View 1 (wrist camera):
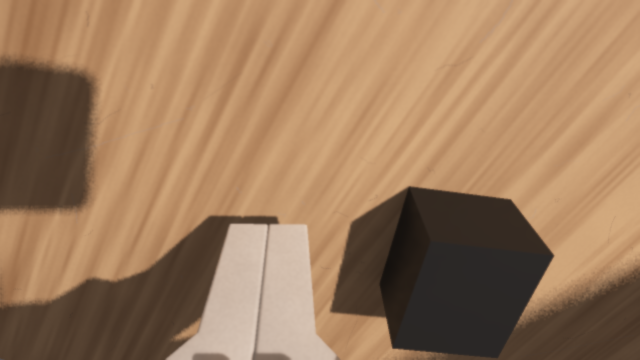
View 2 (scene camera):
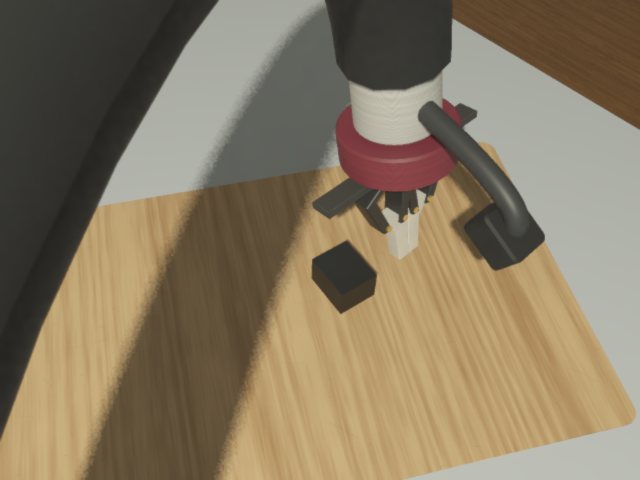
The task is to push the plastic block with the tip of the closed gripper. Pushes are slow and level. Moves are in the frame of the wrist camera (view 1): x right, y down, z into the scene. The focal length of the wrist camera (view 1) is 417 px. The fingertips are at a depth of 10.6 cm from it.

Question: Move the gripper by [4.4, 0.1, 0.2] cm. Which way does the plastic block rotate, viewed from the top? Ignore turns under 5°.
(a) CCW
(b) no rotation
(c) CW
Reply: c

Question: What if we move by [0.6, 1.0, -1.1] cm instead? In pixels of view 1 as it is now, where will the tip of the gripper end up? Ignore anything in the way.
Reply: [289, 290]

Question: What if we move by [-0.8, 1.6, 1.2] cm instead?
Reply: [245, 291]
